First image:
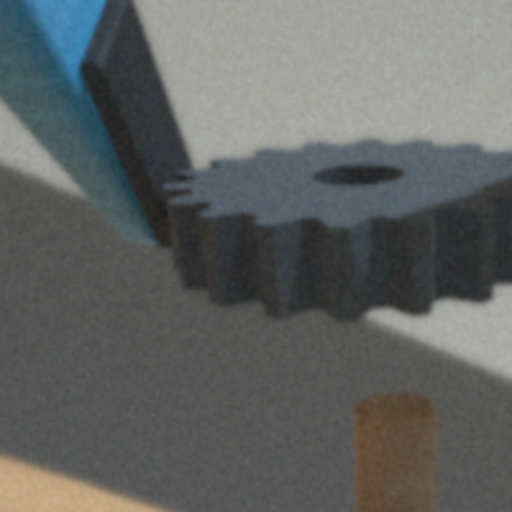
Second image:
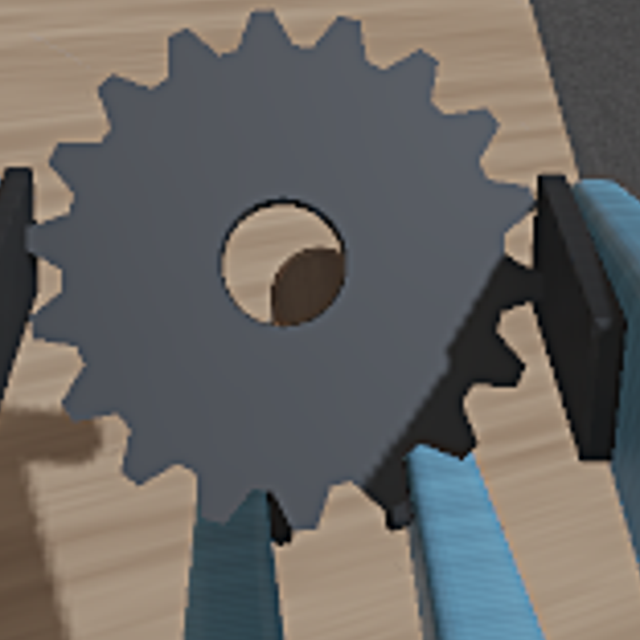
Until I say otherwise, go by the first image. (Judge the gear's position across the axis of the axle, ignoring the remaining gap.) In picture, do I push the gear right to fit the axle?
Yes
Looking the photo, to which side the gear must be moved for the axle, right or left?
Right
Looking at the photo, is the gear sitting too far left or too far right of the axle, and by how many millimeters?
Too far left, 3.7 mm
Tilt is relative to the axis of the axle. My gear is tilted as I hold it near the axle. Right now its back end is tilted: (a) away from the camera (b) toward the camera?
b
